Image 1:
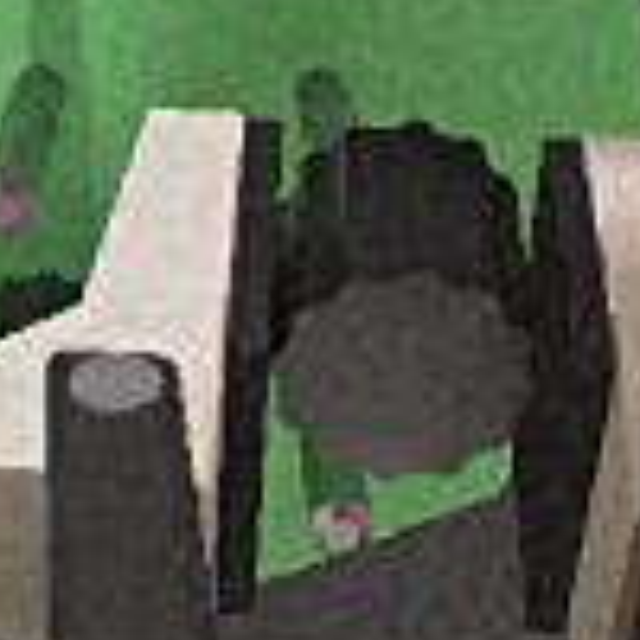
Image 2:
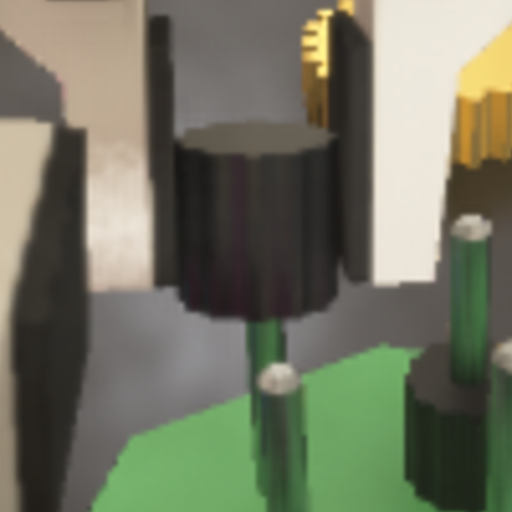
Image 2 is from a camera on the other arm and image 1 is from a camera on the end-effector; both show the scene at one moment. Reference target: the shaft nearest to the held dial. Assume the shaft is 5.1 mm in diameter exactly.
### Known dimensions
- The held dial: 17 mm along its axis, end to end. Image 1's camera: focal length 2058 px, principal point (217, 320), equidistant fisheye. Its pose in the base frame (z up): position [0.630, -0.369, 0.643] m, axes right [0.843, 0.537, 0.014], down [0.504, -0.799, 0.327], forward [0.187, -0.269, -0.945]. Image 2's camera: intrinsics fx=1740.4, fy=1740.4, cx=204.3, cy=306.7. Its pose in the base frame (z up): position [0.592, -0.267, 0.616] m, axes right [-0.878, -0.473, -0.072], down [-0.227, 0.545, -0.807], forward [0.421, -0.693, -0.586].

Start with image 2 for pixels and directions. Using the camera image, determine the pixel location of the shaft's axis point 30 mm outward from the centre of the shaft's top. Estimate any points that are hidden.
(265, 133)
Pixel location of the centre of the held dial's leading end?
(257, 298)
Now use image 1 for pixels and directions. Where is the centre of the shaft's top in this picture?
(354, 215)
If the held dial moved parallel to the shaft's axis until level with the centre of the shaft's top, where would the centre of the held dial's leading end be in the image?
(383, 176)
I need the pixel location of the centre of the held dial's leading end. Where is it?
(400, 222)
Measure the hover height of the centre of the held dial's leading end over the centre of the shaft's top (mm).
12.1 mm
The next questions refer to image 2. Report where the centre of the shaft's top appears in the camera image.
(279, 370)
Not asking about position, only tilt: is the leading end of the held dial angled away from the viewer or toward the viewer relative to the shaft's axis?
toward
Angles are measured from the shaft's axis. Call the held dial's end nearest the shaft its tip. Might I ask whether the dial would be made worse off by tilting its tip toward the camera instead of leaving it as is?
Yes
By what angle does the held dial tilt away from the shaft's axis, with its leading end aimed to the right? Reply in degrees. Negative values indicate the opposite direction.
-2.9
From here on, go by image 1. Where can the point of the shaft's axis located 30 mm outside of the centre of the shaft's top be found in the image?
(393, 355)
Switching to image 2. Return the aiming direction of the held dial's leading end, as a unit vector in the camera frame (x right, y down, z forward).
[0.02, 0.95, 0.31]
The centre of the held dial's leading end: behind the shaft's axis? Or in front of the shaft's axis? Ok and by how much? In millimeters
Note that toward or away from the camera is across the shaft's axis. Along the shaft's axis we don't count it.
in front, 3.1 mm
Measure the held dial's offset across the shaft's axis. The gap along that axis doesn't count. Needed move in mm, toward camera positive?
-3.1 mm
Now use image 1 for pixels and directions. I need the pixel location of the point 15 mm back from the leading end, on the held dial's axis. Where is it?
(403, 360)
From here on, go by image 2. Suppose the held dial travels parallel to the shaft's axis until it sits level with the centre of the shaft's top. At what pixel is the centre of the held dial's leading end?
(263, 389)
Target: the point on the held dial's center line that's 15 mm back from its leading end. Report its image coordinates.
(255, 157)
